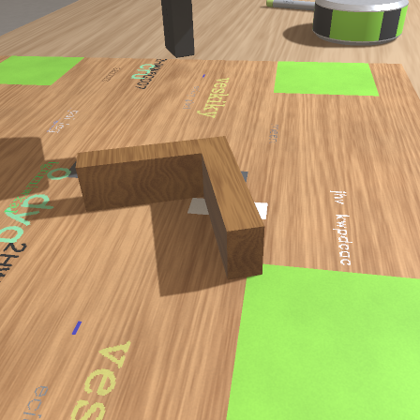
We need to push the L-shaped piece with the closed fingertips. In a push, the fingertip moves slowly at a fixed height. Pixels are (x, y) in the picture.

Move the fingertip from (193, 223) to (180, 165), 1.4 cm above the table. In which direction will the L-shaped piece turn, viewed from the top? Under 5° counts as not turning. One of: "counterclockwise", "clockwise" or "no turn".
no turn
